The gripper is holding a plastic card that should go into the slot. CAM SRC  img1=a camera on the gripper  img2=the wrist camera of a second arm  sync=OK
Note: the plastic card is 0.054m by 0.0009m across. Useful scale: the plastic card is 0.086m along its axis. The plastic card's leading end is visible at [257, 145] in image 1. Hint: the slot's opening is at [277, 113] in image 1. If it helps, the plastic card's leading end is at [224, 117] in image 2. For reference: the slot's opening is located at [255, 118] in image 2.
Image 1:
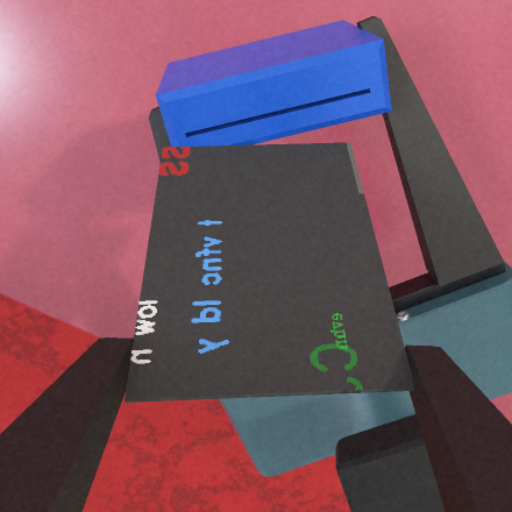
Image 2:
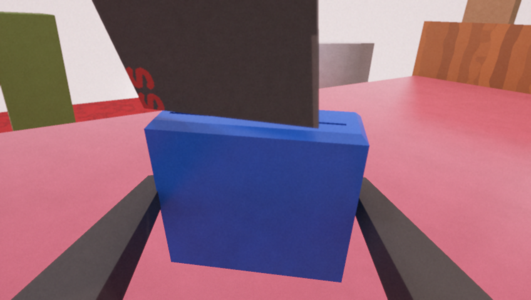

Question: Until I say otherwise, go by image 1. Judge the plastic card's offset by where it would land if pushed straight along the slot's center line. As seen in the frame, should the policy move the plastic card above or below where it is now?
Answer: Above

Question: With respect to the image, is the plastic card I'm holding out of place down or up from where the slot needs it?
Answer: down

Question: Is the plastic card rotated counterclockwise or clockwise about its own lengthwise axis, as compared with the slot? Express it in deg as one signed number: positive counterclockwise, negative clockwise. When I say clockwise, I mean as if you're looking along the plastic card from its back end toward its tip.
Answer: -11.1

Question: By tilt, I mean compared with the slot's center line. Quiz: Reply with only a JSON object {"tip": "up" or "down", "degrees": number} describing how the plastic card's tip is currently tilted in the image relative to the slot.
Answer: {"tip": "up", "degrees": 16.0}

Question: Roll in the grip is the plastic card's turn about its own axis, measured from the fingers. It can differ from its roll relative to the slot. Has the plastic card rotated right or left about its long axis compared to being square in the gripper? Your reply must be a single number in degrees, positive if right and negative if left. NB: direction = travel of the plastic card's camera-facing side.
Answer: -1.2

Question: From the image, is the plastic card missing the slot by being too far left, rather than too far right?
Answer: Yes
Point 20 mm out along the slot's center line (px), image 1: [285, 130]
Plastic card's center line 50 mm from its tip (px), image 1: [263, 264]
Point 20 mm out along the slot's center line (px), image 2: [254, 51]
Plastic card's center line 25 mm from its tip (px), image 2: [200, 31]
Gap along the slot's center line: 2.9 mm
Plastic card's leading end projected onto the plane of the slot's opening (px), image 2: [224, 126]
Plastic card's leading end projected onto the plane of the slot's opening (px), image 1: [256, 143]

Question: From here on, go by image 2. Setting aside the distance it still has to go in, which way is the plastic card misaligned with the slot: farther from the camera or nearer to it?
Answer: Nearer

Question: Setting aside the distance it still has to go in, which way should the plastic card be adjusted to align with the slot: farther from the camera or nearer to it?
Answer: Farther
